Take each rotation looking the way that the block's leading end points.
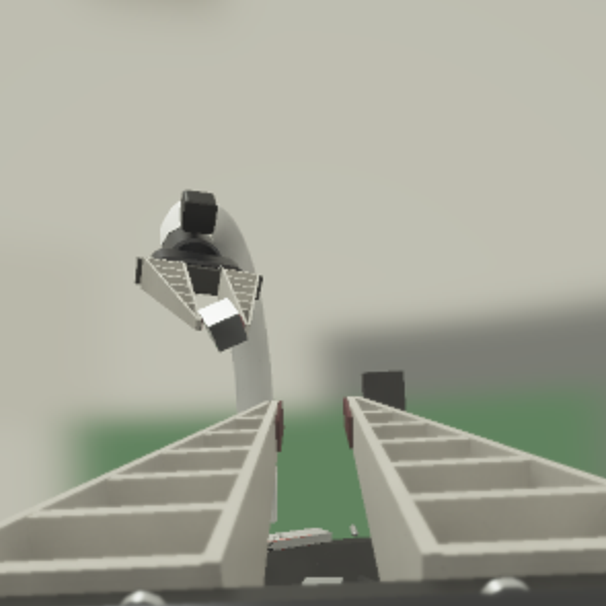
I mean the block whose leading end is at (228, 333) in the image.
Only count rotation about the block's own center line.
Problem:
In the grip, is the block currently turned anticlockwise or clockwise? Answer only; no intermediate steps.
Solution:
clockwise
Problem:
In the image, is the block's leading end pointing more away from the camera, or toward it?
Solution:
toward
